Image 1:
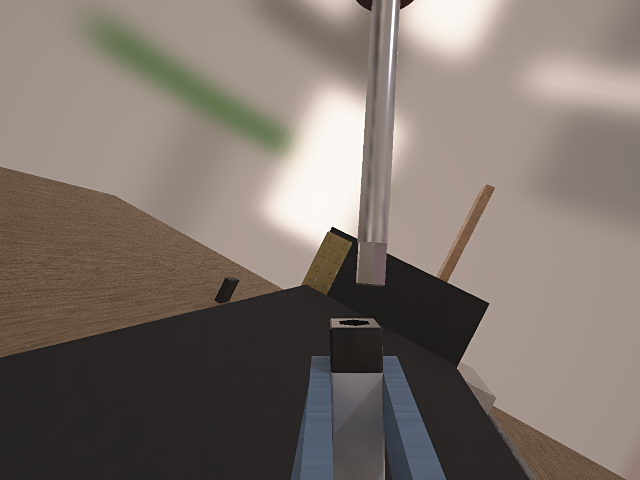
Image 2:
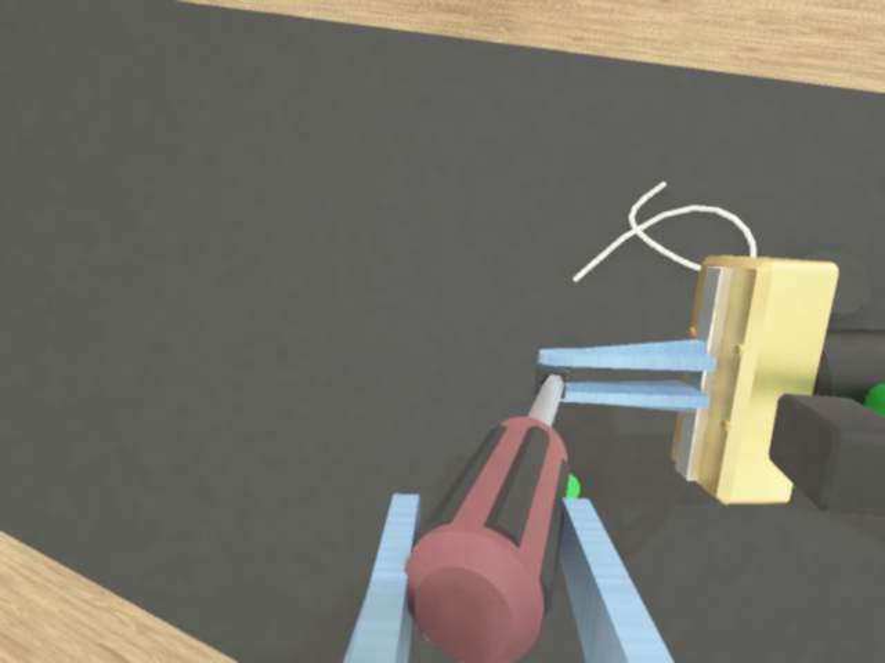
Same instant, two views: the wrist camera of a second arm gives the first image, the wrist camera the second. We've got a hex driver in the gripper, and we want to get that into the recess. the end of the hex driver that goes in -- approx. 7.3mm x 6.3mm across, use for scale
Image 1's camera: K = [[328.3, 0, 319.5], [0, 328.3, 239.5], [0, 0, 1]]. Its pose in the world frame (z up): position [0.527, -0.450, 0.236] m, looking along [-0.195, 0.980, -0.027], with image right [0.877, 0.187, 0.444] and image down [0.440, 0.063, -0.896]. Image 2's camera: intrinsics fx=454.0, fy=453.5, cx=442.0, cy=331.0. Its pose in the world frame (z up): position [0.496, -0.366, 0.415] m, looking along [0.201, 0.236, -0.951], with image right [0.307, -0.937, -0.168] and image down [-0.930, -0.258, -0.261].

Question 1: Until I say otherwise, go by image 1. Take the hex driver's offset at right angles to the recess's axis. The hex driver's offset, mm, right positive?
3.9 mm
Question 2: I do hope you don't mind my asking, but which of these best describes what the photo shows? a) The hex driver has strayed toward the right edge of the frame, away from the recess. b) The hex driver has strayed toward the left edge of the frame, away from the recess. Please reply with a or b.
a
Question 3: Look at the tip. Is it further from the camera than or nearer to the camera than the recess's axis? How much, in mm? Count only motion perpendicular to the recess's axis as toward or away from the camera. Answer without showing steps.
Nearer, 1.5 mm
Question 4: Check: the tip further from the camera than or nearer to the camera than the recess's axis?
Nearer
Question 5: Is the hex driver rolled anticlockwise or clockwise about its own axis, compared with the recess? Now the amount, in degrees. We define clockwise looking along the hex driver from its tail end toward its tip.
Anticlockwise, 1 degree
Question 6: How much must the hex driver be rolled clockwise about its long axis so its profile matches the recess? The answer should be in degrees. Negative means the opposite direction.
1
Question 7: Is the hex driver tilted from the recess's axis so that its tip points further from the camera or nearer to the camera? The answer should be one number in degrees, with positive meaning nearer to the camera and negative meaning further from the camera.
2
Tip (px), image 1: [370, 285]
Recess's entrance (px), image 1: [354, 322]
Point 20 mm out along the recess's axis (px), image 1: [353, 240]
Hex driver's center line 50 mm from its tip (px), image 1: [381, 86]
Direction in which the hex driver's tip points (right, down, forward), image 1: [-0.07, 0.99, -0.10]
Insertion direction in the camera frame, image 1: [0.01, 1.00, -0.07]
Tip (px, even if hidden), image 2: [554, 382]
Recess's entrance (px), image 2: [550, 384]
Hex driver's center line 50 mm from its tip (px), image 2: [539, 420]
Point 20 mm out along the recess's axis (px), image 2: [546, 400]
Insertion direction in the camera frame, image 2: [0.29, -0.19, 0.94]
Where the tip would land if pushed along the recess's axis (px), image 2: [555, 376]
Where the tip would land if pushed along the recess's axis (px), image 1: [370, 324]
